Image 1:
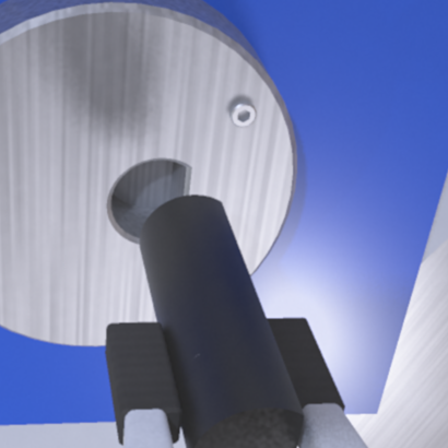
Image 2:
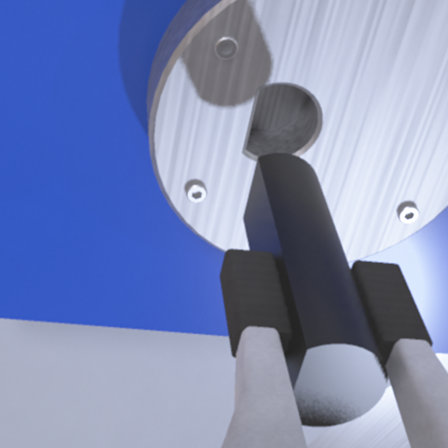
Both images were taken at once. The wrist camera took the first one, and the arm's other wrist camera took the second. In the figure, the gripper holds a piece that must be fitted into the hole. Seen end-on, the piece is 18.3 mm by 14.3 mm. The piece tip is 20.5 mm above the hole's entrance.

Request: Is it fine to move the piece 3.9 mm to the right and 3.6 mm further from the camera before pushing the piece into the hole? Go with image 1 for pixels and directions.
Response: Not yet. That move goes the wrong way. Shift the piece 3.9 mm to the left and 3.6 mm further from the camera. Then guide it straight in.
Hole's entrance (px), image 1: [157, 203]
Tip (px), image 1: [188, 238]
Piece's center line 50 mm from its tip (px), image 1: [248, 430]
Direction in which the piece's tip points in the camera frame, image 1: [-0.04, -0.61, 0.80]
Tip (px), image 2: [274, 191]
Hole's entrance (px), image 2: [276, 124]
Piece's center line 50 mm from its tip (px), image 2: [321, 363]
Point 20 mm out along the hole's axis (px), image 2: [291, 172]
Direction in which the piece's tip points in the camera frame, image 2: [-0.04, -0.61, 0.80]
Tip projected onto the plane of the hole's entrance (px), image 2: [261, 141]
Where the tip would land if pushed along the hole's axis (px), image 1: [171, 183]
